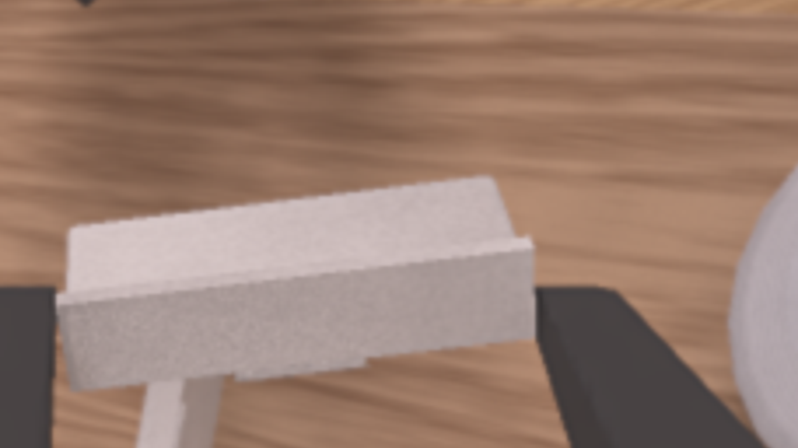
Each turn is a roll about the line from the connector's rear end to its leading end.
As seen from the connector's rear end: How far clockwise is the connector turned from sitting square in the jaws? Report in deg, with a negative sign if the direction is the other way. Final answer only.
-8
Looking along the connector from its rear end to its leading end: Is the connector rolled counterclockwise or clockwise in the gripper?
Counterclockwise
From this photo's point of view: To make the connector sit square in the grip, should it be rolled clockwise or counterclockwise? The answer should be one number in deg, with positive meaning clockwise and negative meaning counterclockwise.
8
